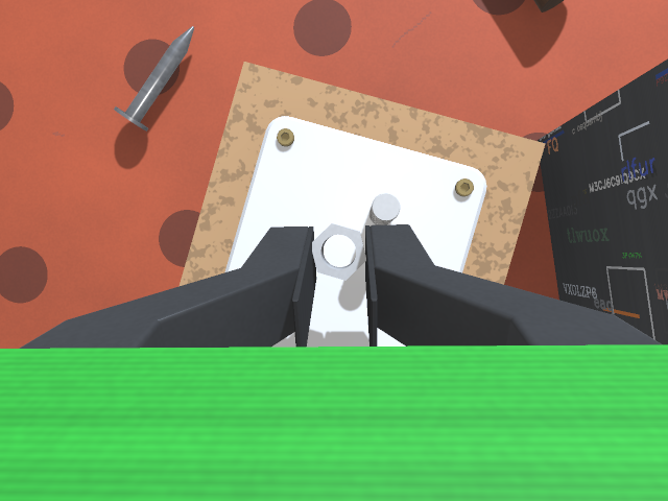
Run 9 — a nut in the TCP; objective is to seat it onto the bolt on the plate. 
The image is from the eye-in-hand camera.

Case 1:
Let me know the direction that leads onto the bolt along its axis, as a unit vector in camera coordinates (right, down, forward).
[0.05, 0.01, 1.00]

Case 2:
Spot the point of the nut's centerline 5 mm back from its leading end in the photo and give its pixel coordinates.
[338, 252]

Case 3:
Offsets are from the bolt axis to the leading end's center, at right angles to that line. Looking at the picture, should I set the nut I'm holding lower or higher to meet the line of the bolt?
higher

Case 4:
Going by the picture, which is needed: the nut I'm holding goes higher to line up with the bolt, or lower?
higher

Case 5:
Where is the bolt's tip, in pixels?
[386, 207]

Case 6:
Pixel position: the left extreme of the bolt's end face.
[371, 207]

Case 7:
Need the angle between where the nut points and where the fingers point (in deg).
22°

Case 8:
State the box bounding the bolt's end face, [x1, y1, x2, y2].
[372, 192, 400, 221]

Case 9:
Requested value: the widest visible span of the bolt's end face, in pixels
29 px

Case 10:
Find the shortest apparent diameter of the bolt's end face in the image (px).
28 px

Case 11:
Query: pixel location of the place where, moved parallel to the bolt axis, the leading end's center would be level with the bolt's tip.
[340, 250]

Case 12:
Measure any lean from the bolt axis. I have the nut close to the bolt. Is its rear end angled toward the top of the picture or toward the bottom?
Bottom

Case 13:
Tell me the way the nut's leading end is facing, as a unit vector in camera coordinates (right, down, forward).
[0.06, -0.05, 1.00]

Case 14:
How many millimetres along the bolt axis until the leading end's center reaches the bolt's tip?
Can't tell exactly when looking along the axis: probably 0 to 5 mm. A side view would help.

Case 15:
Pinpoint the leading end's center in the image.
[339, 250]
